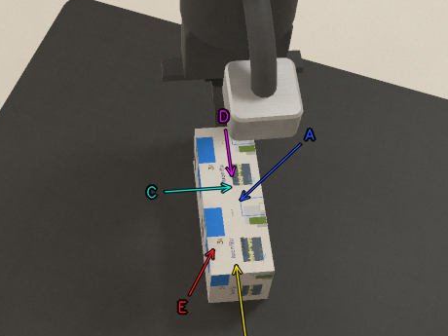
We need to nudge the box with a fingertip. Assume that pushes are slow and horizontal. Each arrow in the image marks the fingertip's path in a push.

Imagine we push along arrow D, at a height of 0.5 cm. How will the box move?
It slides along with almost no turn.
